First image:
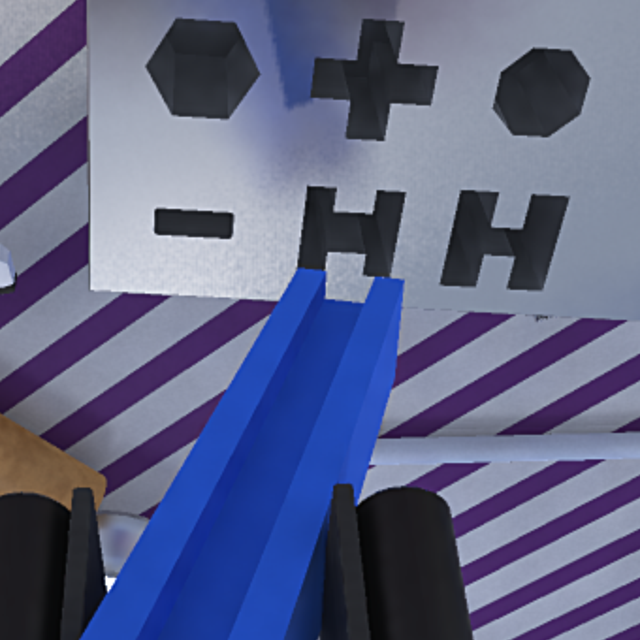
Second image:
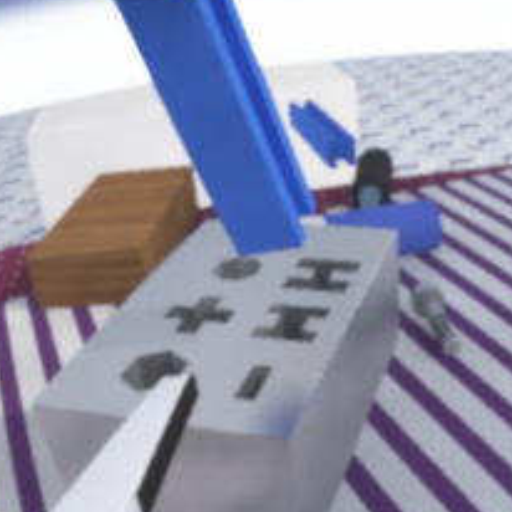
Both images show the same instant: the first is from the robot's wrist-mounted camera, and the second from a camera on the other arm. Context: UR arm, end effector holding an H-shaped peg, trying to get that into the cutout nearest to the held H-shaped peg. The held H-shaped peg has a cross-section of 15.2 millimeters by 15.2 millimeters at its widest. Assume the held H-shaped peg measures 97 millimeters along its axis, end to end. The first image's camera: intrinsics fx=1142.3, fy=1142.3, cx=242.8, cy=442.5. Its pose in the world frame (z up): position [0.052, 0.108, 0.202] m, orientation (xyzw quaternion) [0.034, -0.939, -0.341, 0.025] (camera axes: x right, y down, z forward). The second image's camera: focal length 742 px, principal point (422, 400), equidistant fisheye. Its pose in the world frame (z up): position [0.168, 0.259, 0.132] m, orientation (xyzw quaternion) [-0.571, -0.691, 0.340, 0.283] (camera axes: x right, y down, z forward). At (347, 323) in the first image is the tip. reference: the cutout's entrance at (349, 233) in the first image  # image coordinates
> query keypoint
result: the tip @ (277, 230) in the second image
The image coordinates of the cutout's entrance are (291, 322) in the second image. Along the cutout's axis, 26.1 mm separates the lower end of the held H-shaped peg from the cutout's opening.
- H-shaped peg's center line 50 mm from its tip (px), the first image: (273, 496)
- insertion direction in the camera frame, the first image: [-0.02, -0.64, 0.77]
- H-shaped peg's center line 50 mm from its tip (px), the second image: (191, 34)
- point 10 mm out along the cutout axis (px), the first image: (356, 265)
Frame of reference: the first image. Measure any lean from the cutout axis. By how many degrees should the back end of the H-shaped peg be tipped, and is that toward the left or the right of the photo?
12°, toward the right.
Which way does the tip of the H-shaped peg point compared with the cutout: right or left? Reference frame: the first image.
Right
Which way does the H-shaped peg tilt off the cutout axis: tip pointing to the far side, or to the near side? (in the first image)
far side
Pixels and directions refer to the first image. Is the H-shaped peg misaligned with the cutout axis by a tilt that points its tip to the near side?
no
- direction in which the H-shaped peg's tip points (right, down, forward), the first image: [0.23, -0.46, 0.86]
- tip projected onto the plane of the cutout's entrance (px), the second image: (288, 328)
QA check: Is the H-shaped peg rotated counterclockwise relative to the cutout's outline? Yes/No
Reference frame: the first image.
Yes
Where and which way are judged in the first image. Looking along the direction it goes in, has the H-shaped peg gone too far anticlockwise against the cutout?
Yes
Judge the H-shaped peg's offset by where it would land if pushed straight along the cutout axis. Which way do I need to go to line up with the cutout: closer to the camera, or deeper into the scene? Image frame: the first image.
Deeper into the scene.
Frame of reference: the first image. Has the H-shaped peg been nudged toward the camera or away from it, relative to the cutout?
Toward it
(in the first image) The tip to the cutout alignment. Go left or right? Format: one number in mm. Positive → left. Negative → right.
-2.9
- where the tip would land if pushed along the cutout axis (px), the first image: (331, 233)
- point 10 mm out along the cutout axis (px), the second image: (287, 286)
